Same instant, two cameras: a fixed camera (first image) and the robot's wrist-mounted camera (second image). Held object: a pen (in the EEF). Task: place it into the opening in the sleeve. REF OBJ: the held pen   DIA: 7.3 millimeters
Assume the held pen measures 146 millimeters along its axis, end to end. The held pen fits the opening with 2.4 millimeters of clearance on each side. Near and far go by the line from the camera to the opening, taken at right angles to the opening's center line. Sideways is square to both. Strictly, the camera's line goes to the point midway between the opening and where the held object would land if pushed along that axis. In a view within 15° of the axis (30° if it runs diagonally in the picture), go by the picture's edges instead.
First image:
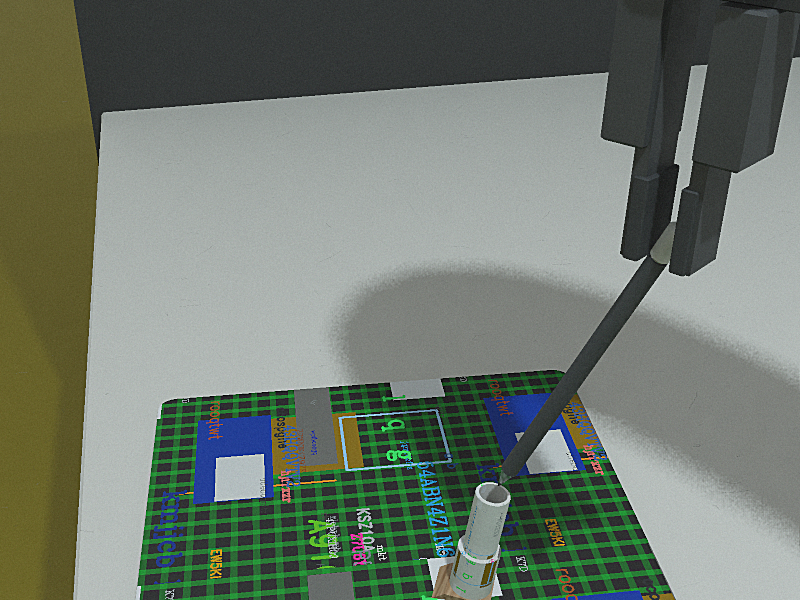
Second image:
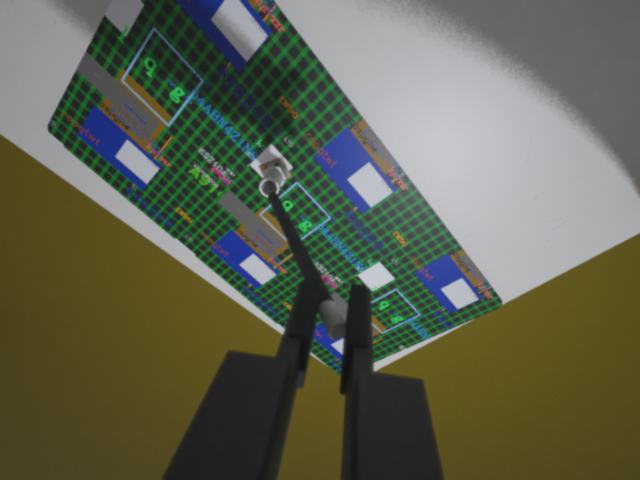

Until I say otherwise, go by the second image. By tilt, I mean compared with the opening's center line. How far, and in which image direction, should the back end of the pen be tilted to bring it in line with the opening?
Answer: 16° to the left
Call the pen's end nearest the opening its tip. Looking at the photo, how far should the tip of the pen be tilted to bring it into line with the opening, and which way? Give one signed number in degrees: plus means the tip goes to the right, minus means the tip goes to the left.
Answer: 16°
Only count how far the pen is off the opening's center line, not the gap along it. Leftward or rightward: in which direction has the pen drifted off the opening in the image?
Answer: Rightward
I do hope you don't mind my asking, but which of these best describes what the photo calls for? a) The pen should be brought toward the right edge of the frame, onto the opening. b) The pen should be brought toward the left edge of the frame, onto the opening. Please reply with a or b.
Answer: b
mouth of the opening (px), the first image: [493, 493]
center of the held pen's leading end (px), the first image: [498, 485]
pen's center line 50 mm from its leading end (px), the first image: [551, 409]
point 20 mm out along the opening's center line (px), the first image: [502, 456]
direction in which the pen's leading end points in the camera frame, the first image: [-0.35, 0.69, 0.63]
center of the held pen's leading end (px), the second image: [270, 191]
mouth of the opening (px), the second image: [269, 188]
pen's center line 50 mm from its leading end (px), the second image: [283, 219]
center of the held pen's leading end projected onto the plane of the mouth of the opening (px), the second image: [271, 189]
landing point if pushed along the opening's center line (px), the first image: [495, 496]
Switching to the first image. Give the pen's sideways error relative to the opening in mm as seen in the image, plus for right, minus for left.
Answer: +1 mm
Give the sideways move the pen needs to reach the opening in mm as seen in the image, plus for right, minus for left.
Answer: -1 mm
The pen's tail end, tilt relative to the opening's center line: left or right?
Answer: right
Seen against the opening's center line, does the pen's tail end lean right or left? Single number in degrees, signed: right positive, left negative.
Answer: 15
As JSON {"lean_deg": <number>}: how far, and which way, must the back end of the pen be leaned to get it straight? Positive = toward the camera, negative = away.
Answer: {"lean_deg": -8}
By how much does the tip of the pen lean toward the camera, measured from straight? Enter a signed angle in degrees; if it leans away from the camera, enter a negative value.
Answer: -8°
